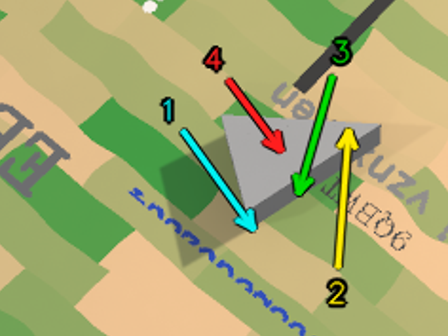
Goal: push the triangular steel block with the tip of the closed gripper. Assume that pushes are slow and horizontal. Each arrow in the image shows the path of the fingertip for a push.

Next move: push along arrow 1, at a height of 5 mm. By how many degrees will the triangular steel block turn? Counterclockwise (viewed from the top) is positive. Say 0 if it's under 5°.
15
